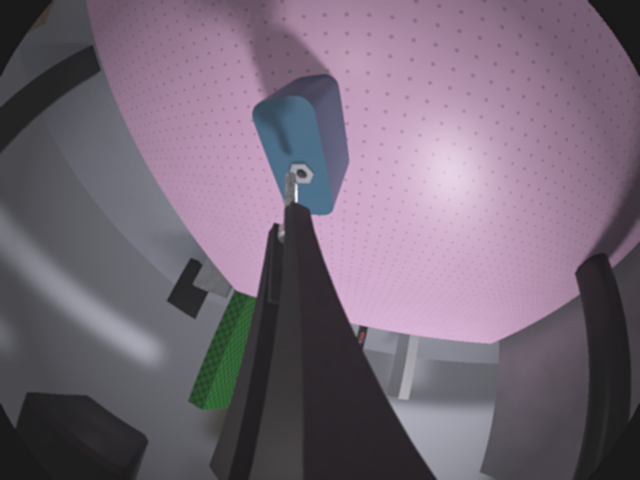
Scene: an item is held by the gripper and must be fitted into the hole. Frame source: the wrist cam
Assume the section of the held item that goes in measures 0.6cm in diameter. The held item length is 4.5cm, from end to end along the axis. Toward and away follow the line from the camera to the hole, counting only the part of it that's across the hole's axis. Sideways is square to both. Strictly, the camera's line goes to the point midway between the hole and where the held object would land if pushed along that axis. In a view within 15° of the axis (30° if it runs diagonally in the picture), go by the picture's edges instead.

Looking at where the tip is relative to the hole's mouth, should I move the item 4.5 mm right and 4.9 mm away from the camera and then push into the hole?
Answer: Not yet. Swing the item's rear end 16° left and 14° away from the camera, pivoting on its tip. Then make that move, and push it straight in.
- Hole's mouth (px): (301, 173)
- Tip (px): (290, 175)
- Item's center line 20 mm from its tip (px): (290, 198)
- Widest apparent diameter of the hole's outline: 12 px
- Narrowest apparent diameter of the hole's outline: 9 px
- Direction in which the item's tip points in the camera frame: [-0.09, -0.76, 0.64]
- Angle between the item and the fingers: 0°
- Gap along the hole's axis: 11.0 mm
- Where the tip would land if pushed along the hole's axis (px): (297, 164)
